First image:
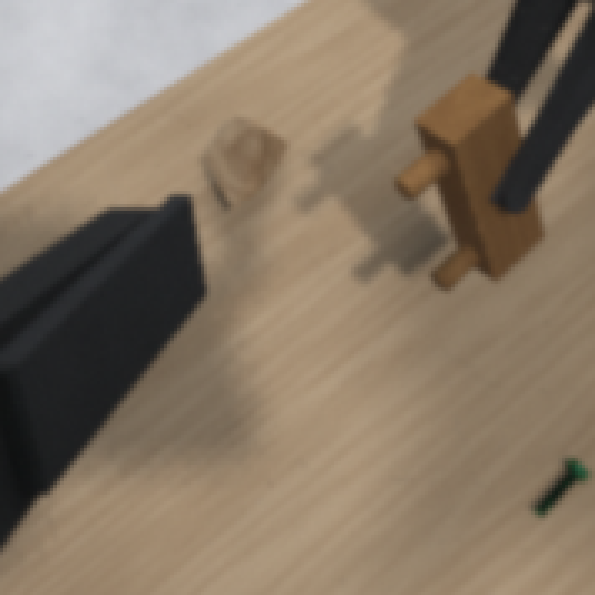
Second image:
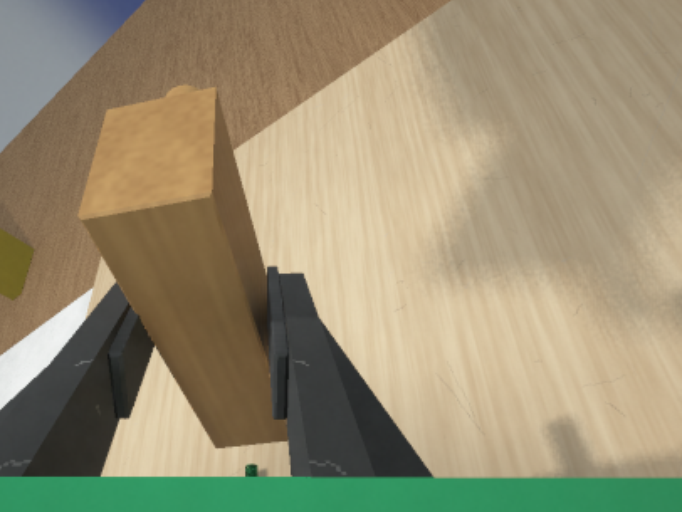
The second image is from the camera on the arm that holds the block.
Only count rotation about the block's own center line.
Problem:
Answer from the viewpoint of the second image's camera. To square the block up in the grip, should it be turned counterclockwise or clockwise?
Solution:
clockwise
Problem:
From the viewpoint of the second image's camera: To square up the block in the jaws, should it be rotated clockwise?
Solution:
yes
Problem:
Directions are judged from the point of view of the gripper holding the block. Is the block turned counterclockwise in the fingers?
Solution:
yes
